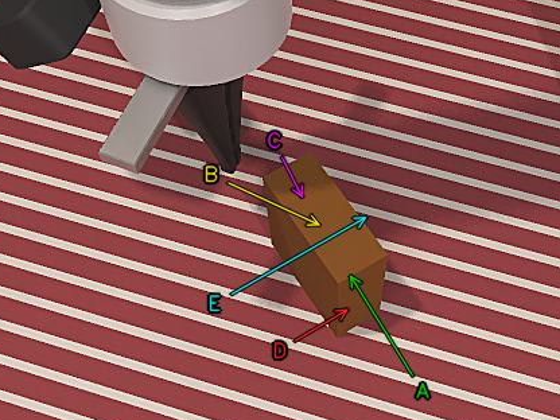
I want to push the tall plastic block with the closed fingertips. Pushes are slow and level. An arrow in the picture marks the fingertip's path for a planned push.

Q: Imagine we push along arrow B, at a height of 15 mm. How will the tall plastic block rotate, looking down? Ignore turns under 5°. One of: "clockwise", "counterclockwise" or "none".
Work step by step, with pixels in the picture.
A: The push goes from [228, 182] to [318, 224].
In the picture, it goes mostly right.
The center of mass is at [324, 248]. Projected to the push's height, it's at [324, 264].
The push's line passes above the center of mass.
Pushing right, above the center of mass, turns it clockwise.
Answer: clockwise
